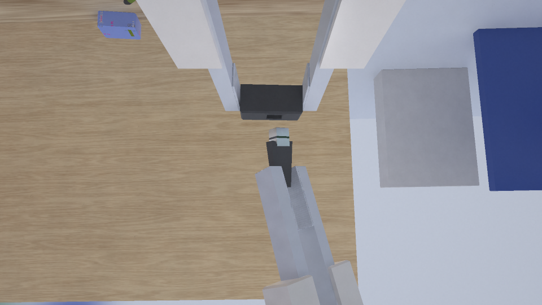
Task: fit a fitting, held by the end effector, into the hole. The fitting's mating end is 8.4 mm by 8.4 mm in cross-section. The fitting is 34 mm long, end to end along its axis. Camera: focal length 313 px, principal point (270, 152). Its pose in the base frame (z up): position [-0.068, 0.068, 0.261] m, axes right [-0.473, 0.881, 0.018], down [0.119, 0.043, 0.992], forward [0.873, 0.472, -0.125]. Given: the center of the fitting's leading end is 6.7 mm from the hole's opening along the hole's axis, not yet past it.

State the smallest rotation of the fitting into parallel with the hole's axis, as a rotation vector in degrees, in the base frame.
[4, 0, 0]
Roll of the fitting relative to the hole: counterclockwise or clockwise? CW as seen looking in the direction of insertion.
clockwise
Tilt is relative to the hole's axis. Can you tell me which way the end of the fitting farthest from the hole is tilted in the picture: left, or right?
Right
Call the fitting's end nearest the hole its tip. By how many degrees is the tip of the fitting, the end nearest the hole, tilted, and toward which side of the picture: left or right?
3° to the left
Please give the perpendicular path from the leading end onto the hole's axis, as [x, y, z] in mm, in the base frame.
[0.3, -2.6, -0.1]
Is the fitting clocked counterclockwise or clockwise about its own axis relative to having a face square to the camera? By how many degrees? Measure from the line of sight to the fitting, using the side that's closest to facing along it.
Unclear from this view: probably between 49° clockwise and 17° clockwise. I'd look again from closer, or from another side.
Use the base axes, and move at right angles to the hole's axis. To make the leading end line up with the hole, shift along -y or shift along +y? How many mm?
-y, 2.6 mm
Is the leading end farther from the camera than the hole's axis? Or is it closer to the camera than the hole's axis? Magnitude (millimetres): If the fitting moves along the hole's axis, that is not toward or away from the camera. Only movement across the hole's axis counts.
Can't tell exactly from this view: probably between 1.0 mm closer and 10.0 mm farther. I'd look again from closer, or from another side.
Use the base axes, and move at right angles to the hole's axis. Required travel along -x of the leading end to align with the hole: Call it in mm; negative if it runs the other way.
-0.3
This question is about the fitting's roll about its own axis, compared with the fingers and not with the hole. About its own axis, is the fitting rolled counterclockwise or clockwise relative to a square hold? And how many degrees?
Hard to tell from this view: somewhere between 8° counterclockwise and 40° counterclockwise. A closer look or another angle would help.
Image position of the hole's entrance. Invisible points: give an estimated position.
(274, 117)
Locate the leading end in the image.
(278, 128)
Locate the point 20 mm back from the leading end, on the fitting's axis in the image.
(280, 163)
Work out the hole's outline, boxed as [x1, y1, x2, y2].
[266, 115, 282, 119]
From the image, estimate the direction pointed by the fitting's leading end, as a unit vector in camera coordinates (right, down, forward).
[-0.05, -0.99, 0.09]
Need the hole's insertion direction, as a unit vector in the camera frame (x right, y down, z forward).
[0.00, -0.99, 0.13]
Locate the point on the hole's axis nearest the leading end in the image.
(274, 128)
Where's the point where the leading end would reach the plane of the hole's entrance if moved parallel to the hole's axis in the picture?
(278, 117)
